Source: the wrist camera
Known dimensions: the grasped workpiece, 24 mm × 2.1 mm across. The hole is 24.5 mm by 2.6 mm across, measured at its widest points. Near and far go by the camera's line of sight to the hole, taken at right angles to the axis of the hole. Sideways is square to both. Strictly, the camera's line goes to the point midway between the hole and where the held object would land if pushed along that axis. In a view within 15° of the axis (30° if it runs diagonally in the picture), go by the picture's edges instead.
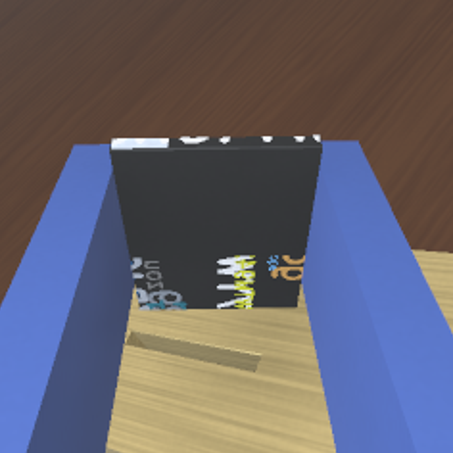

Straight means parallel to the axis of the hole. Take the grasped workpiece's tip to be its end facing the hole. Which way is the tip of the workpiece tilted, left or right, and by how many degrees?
Left, 17 degrees
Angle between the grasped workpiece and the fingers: 74 degrees
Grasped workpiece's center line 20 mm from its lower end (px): (216, 214)
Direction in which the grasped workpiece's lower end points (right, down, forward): [0.01, 0.63, 0.77]
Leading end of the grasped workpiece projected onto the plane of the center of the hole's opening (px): (228, 319)
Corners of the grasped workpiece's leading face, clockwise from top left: (140, 299), (295, 297), (296, 308), (139, 310)
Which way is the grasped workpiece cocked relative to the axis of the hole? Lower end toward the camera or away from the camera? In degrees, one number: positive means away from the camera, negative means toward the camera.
+12
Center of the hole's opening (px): (188, 349)
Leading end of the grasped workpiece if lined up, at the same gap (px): (177, 335)
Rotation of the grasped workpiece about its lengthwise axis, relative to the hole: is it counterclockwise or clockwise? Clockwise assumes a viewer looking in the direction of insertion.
Counterclockwise
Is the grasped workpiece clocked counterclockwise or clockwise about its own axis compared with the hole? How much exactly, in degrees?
24 degrees counterclockwise
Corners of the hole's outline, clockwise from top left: (131, 330), (260, 355), (254, 370), (124, 343)
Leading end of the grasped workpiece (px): (218, 304)
